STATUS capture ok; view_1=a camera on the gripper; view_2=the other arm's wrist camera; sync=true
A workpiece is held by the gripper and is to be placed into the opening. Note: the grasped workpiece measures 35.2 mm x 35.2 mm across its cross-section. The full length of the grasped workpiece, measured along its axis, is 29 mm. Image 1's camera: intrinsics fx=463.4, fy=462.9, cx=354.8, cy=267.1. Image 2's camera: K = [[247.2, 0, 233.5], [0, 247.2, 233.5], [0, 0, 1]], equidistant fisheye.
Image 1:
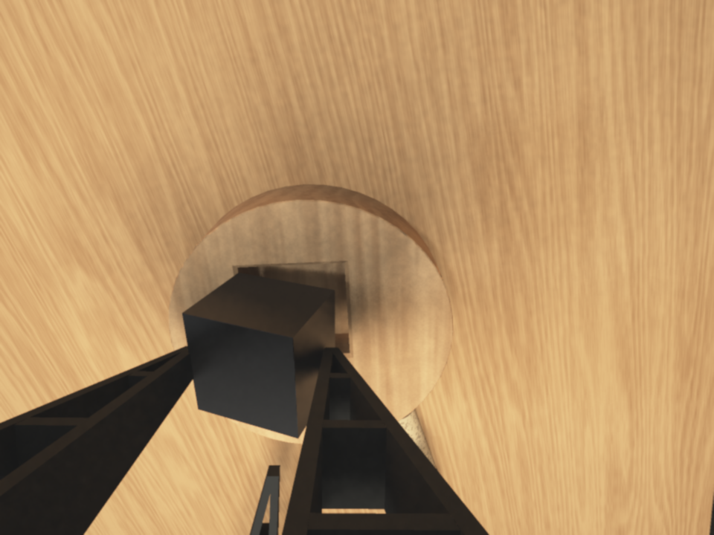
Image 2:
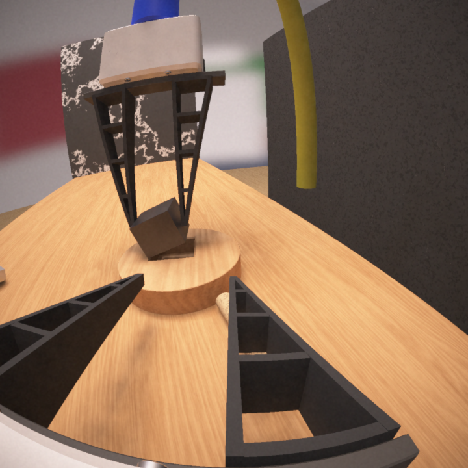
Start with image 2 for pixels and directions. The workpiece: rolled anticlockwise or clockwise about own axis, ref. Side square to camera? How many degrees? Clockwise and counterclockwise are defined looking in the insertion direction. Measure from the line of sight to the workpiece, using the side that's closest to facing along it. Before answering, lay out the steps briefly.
Across its leading end, its midline runs from (152, 248) to (187, 233)
Square to the camera, that would run from (152, 251) to (187, 230)
So it's rolled about 22° clockwise
Answer: 22° clockwise
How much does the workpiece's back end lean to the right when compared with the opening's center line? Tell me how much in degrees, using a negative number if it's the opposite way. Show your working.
Leading end at (169, 240)
20 mm back along its center line: (158, 221)
If it were straight, that would be at (166, 219)
The difference has a component of 8.1 px to the left
At about 1.2 px/mm, that's 8.1 / 1.2 = 6.8 mm
Its back end leans asin(6.8 / 20) = 20° that way, so its leading end points to the right
Answer: -20
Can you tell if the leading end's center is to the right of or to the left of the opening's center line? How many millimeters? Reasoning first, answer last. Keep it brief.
Leading end at (169, 240), opening at (173, 247)
Gap along the axis ≈ 7.3 mm
Pushed straight in, it lands at (171, 248)
Its miss has a component of 2.4 px to the left
Scale that way ≈ 1.14 px/mm
Offset = 2.4 / 1.14 = 2.1 mm
Answer: 2.1 mm left
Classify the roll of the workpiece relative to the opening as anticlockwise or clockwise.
Clockwise
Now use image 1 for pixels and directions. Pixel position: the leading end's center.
(287, 326)
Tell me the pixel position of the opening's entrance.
(295, 313)
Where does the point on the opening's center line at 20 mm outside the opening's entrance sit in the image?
(288, 345)
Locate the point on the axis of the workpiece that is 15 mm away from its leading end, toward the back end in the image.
(265, 350)
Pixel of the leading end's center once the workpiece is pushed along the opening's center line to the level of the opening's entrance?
(290, 316)
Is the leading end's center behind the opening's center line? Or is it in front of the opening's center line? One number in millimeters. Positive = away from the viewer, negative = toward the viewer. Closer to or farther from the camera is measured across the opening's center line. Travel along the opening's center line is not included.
1.4
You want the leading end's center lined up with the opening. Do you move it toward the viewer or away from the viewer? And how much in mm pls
1.4 mm toward
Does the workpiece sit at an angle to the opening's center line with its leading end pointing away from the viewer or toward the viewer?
Toward
